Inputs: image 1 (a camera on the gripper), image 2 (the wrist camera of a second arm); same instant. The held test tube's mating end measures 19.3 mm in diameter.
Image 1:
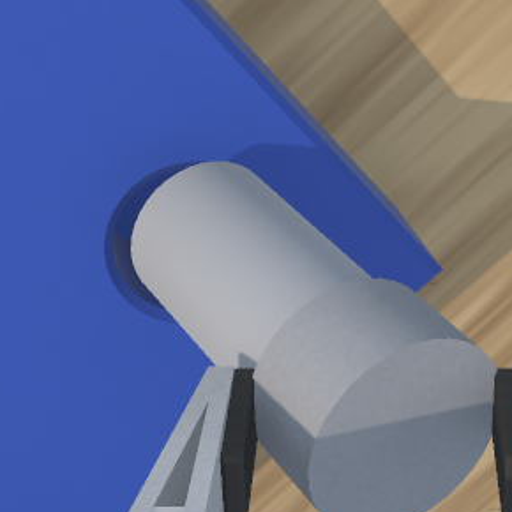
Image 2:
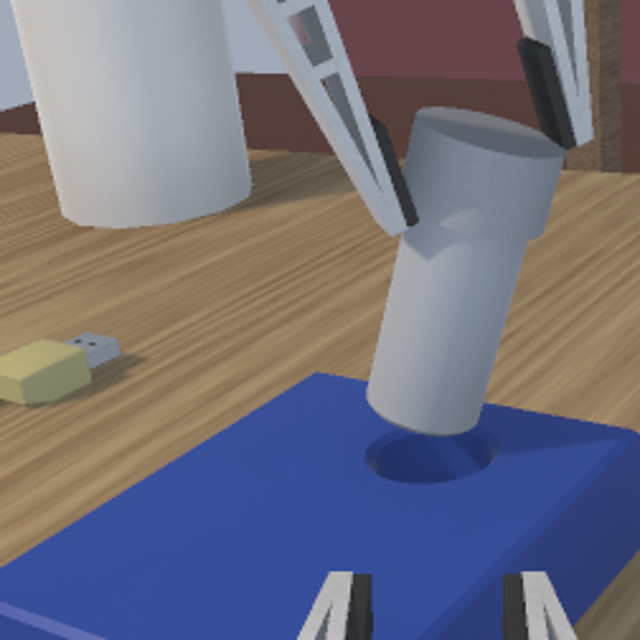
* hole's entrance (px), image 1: (194, 245)
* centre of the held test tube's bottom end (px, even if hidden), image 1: (199, 229)
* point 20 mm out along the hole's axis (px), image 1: (221, 313)
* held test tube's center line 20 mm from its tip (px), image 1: (277, 306)
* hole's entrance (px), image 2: (432, 451)
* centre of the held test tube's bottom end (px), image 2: (421, 410)
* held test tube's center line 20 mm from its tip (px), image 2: (448, 300)
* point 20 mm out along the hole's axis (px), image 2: (421, 339)
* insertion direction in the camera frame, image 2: [0.08, 0.87, 0.49]
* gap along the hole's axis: 5.5 mm
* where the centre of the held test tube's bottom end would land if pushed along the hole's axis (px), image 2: (424, 440)
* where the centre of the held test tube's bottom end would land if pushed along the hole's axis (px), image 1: (192, 212)
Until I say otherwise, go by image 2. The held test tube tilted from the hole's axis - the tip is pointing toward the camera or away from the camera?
away
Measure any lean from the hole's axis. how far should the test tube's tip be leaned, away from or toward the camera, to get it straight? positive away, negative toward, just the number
-2°
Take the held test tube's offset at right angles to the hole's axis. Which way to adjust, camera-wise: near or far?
Near.
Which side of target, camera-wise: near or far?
Far.
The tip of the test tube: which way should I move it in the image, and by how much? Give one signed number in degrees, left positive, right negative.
-18°
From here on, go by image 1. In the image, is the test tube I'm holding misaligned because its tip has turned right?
No
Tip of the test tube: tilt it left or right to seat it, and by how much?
Right by 14°
